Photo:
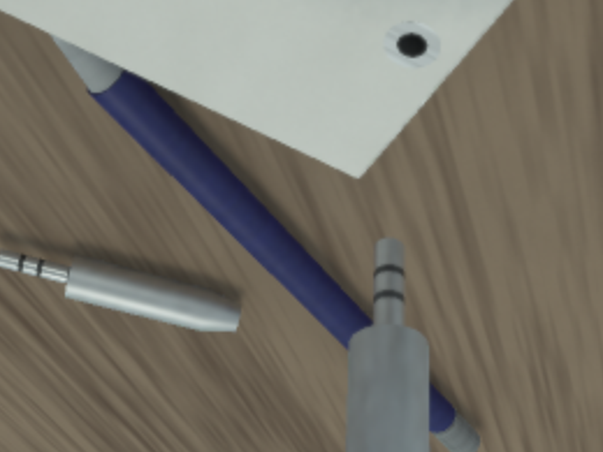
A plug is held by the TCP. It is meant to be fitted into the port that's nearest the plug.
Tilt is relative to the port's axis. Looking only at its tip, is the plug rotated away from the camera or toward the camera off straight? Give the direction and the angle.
Toward the camera, 2°

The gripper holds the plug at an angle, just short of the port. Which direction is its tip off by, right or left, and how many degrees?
Left, 5 degrees
